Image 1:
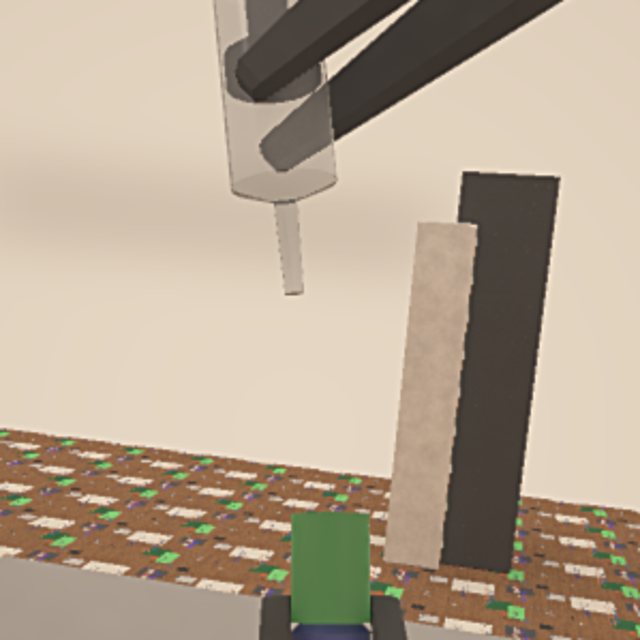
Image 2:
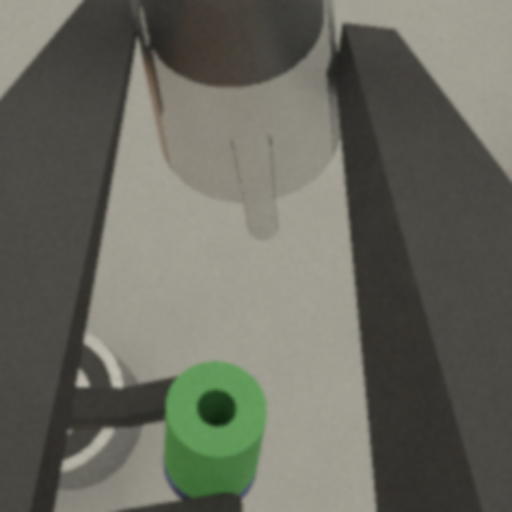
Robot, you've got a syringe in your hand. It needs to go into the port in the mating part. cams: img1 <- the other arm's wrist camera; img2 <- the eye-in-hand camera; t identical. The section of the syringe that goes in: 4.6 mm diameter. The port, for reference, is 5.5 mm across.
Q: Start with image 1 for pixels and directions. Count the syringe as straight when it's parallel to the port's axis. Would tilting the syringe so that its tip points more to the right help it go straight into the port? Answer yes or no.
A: no
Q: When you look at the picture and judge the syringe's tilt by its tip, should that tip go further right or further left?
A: The tip should go further left.
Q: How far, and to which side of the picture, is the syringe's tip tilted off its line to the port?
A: 5° to the right
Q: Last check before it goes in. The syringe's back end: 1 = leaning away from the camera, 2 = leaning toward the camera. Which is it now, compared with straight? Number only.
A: 2
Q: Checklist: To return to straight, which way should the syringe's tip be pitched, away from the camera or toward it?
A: The tip should be pitched 8° toward the camera.
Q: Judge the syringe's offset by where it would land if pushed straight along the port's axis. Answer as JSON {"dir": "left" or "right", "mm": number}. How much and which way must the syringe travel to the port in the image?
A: {"dir": "right", "mm": 6.4}
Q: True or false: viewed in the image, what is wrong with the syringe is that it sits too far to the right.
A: False
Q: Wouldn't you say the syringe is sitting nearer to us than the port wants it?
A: No
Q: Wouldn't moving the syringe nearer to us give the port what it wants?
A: Yes
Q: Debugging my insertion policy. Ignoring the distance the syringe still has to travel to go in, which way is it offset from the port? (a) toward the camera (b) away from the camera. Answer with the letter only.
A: b
